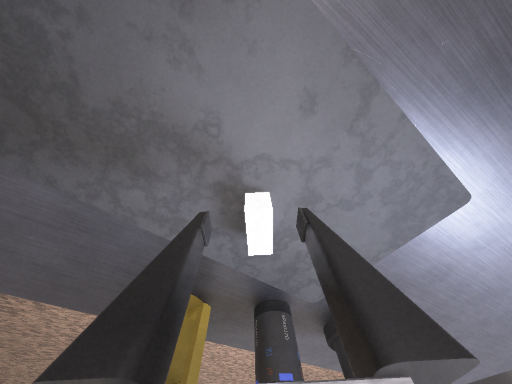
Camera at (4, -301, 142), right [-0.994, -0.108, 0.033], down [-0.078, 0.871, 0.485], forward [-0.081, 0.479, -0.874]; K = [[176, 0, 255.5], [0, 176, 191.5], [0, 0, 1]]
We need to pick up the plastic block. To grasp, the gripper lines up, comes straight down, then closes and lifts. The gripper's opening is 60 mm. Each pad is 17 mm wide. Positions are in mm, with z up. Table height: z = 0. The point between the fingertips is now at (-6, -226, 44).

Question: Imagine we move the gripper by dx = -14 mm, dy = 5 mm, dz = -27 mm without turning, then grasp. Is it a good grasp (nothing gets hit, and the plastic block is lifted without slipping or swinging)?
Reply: Yes.
